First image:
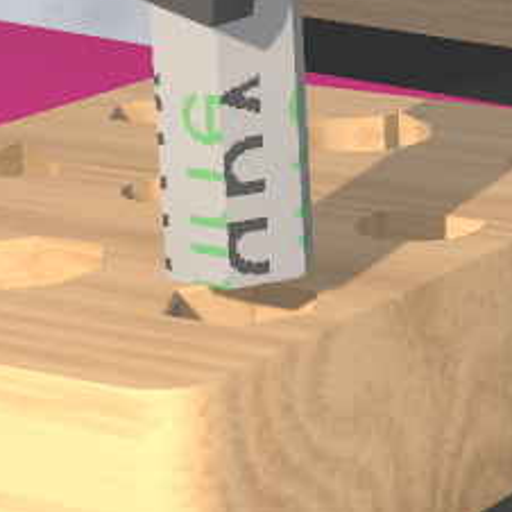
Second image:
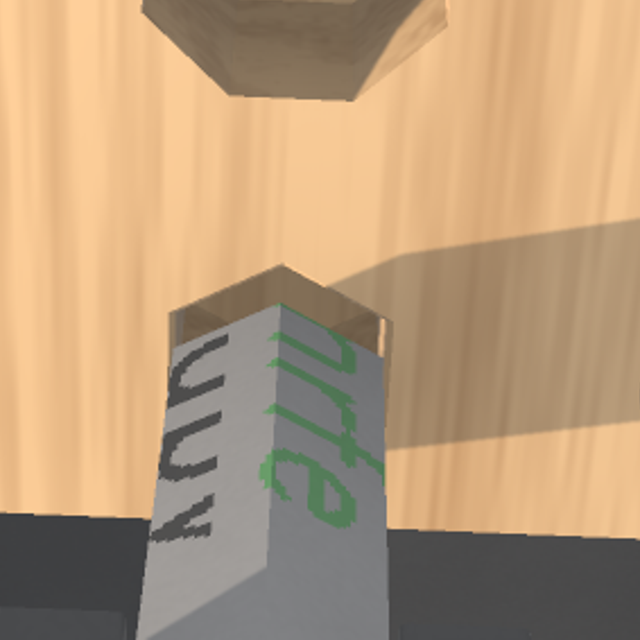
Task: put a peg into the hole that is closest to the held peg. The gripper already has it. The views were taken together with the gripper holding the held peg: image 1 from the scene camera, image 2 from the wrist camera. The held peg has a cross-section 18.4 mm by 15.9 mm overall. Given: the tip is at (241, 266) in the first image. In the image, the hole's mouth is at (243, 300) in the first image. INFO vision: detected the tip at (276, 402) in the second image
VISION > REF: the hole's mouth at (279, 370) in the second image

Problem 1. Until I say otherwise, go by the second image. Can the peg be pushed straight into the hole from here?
Yes. It's lined up and straight, so slide it straight in.
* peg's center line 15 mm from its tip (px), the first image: (234, 140)
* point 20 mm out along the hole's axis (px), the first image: (235, 133)
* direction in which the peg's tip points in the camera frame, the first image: [0.02, 0.97, 0.23]
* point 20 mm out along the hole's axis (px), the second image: (272, 537)
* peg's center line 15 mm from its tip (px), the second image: (269, 529)
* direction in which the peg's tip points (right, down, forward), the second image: [0.01, -0.47, 0.88]
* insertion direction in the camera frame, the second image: [0.01, -0.47, 0.88]
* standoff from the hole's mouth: 4.2 mm
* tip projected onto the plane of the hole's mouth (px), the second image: (277, 370)
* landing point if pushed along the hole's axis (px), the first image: (243, 300)
